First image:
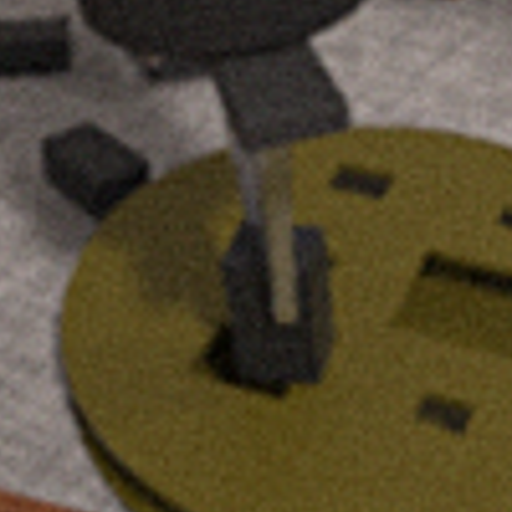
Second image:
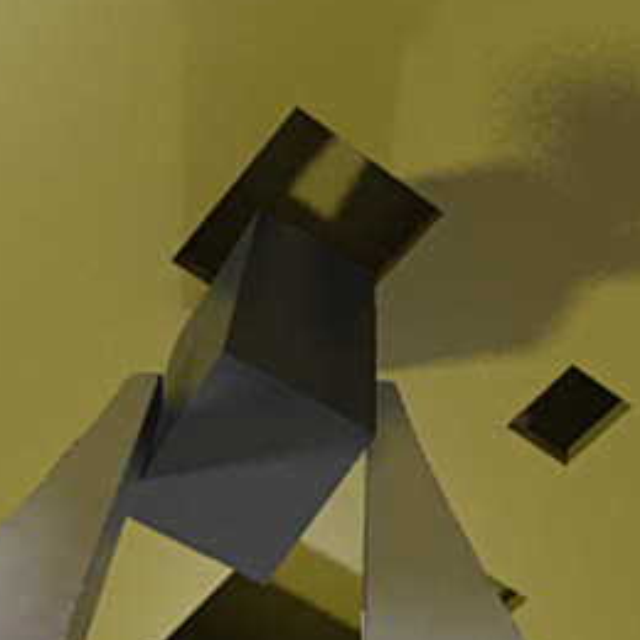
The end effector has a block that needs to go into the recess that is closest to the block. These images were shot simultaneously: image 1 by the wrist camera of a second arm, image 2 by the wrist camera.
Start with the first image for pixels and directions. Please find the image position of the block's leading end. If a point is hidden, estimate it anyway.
[288, 357]

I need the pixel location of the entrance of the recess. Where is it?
[250, 359]

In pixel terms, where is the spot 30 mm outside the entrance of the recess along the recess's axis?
[249, 265]

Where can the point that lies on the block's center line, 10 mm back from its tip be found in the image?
[284, 328]

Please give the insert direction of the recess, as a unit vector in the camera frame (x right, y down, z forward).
[0.00, 0.72, 0.69]

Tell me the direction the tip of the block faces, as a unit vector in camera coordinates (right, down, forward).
[0.11, 0.70, 0.70]

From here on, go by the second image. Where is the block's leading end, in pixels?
[275, 305]

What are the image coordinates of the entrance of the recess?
[305, 237]

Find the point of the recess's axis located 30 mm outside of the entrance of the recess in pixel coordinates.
[285, 384]

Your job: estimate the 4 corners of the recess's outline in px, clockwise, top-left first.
[296, 105], [444, 212], [313, 353], [170, 260]

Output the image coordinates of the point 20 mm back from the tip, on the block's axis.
[260, 386]

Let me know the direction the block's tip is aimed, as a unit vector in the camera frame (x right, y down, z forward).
[-0.01, -0.38, 0.92]

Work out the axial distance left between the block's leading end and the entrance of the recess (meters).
0.0016 m

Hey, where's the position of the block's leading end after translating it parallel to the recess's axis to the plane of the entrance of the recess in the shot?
[276, 298]

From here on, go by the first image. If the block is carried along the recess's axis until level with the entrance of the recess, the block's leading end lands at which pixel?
[288, 362]

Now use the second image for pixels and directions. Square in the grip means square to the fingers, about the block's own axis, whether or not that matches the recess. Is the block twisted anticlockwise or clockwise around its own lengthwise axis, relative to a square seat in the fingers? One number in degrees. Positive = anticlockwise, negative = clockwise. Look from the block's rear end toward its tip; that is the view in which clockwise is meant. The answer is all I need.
-30

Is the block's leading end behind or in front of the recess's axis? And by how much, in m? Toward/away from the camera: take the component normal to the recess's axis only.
behind, 0.0094 m

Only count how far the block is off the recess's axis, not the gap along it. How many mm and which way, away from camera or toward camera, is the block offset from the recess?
9.4 mm away from the camera.

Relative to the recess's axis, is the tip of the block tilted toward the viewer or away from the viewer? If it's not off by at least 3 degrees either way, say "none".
away

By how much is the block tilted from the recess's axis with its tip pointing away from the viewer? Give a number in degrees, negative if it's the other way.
+7

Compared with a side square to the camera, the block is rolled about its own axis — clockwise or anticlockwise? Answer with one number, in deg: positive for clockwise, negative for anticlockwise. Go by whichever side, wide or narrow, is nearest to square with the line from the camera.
+21

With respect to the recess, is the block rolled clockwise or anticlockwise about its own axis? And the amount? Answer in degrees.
anticlockwise, 6 degrees

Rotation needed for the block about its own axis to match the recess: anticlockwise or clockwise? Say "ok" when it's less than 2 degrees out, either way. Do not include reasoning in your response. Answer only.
clockwise

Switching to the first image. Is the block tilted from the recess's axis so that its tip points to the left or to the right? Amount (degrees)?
right, 7 degrees
